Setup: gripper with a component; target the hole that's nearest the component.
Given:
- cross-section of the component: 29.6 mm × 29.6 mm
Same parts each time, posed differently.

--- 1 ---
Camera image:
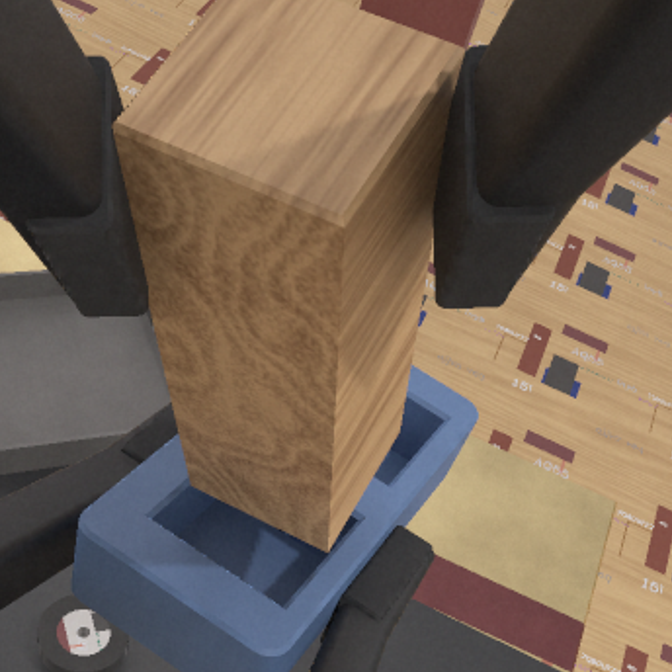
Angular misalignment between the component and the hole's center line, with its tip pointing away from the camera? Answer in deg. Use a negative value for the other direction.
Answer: 19
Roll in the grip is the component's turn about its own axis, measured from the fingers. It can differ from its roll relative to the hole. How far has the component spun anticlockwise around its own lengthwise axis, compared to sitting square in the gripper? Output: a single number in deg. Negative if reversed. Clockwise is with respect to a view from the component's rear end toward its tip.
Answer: -30
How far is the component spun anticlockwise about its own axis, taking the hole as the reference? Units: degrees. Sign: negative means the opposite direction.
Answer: 5
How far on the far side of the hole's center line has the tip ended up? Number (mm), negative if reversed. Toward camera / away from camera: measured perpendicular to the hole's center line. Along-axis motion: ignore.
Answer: 8
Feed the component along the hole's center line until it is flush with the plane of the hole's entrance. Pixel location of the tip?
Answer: x=283, y=494
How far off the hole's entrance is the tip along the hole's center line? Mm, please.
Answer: 9 mm

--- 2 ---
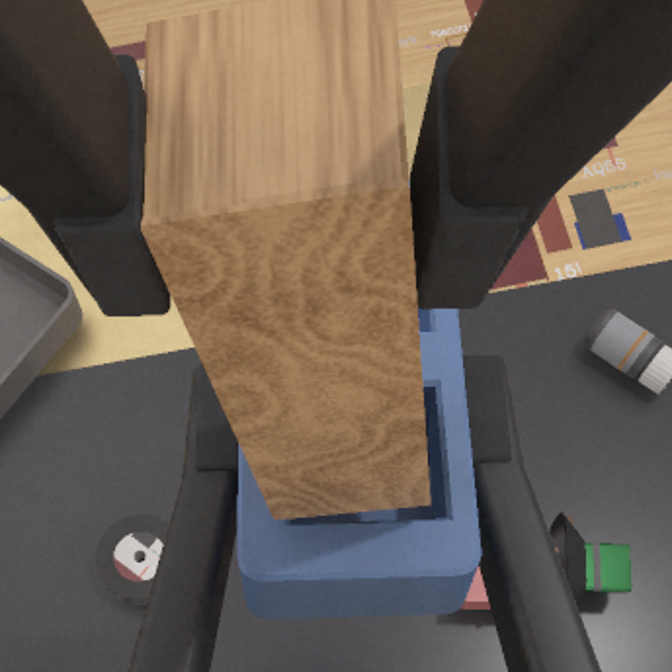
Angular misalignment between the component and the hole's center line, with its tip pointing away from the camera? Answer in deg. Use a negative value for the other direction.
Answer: 4
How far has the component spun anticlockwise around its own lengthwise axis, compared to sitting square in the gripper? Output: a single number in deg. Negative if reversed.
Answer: 0
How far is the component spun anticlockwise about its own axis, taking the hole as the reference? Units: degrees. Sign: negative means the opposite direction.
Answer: 0
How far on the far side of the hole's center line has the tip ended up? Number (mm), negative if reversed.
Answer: -1
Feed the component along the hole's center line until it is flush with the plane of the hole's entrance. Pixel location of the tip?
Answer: x=348, y=454
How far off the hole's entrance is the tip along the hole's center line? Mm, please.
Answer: 3 mm

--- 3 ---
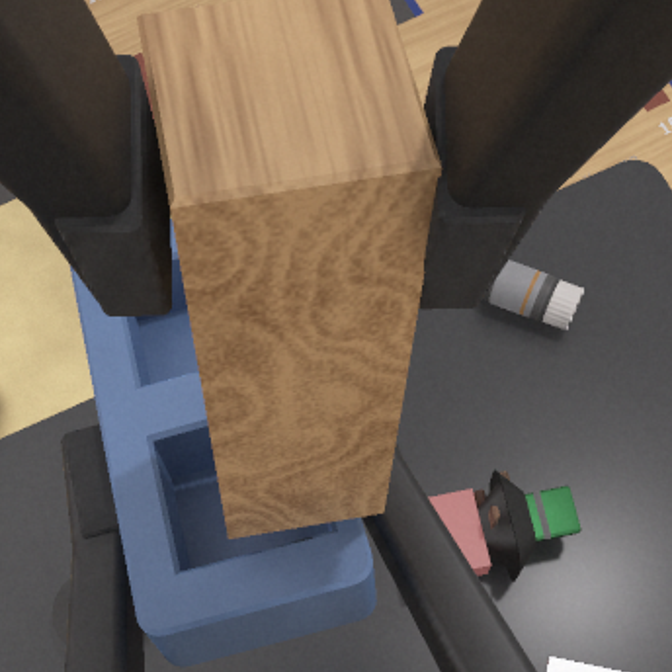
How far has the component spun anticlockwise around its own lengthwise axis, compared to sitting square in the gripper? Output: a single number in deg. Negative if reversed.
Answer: 9
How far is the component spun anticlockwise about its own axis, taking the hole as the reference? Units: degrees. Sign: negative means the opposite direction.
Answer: -3
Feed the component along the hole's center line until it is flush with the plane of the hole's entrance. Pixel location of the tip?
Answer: x=294, y=467
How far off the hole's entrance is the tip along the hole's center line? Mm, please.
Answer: 3 mm

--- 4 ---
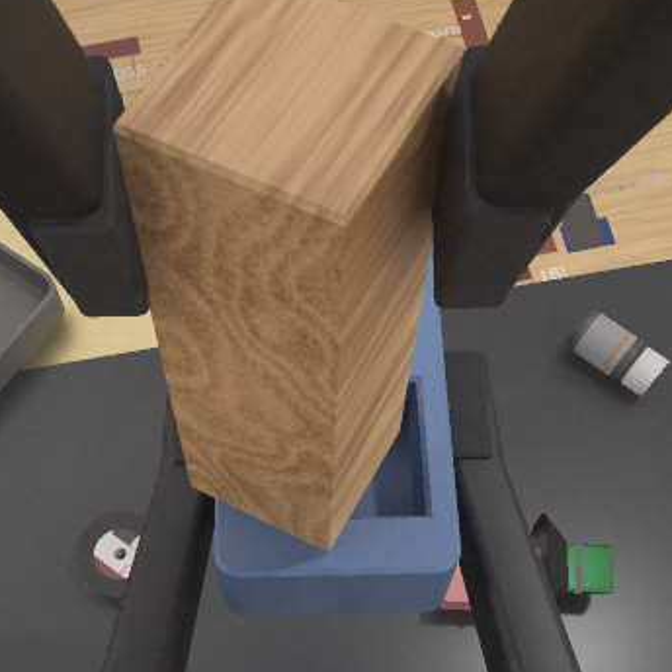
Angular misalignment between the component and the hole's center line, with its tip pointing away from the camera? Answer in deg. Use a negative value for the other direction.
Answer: 0
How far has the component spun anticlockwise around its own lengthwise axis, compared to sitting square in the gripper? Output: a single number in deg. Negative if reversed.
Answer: -29
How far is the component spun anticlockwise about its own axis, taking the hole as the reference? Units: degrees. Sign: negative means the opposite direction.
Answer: -29
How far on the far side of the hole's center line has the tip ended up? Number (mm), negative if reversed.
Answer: -4
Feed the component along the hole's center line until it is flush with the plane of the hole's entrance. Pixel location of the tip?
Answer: x=296, y=461
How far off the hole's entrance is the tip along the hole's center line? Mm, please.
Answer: 0 mm

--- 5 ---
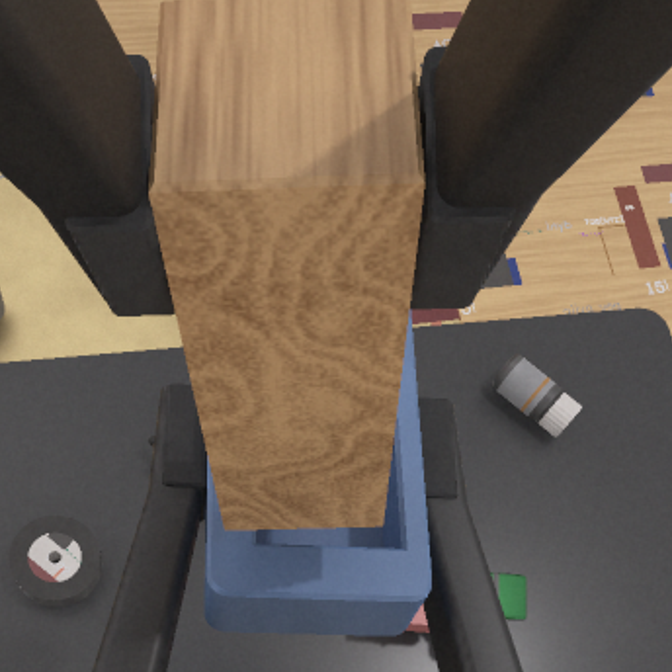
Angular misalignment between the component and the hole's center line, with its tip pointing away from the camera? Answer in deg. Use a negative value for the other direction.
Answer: 2
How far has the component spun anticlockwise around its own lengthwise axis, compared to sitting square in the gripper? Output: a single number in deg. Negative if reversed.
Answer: 0
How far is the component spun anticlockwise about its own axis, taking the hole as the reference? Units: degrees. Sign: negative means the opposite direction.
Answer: 0
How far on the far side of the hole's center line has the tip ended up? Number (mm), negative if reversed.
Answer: -6
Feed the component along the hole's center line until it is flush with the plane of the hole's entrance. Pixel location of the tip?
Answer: x=294, y=498
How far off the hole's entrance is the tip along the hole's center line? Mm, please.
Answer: 14 mm
